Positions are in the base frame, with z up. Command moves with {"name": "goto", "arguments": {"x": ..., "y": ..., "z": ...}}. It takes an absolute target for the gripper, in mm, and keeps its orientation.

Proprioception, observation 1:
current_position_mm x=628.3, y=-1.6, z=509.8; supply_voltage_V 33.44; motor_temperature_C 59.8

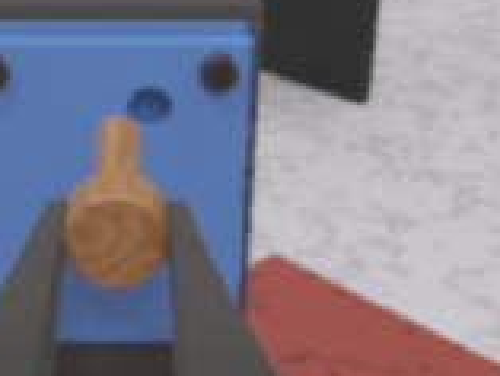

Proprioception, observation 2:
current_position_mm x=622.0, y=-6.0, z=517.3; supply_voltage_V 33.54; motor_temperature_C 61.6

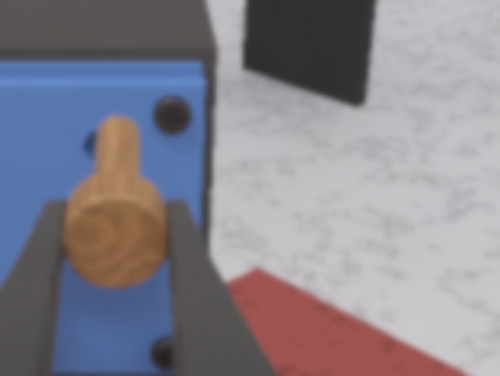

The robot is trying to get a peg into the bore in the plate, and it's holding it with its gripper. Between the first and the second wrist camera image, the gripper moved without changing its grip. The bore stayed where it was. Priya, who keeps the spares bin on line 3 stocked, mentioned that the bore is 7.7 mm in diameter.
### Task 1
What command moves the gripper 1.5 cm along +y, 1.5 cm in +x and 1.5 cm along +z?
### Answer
{"name": "goto", "arguments": {"x": 637.0, "y": 9.0, "z": 532.3}}
